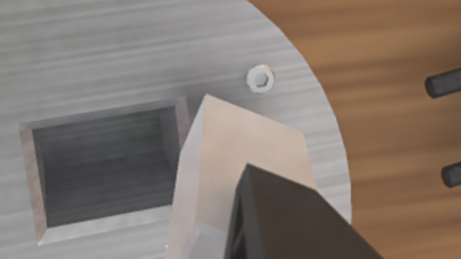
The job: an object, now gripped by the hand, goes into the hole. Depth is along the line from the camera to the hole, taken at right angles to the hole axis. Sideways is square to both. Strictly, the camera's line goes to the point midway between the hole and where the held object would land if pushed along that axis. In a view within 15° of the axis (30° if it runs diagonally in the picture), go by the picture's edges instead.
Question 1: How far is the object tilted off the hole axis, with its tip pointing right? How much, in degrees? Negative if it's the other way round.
11
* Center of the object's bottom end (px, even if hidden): [241, 141]
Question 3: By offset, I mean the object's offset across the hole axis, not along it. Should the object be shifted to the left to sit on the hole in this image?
Yes
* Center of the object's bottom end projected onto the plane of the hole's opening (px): [231, 126]
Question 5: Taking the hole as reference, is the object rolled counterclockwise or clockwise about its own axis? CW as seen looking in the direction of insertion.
Clockwise
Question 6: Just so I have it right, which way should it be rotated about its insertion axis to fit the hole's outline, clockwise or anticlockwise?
Anticlockwise
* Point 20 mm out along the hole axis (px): [125, 218]
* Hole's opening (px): [112, 170]
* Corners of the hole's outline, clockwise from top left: [31, 132], [176, 108], [188, 205], [47, 232]
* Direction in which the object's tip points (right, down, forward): [-0.08, -0.19, 0.98]
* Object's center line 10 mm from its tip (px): [242, 163]
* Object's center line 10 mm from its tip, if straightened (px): [256, 162]
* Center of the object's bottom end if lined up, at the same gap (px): [116, 187]
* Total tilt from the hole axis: 11 deg
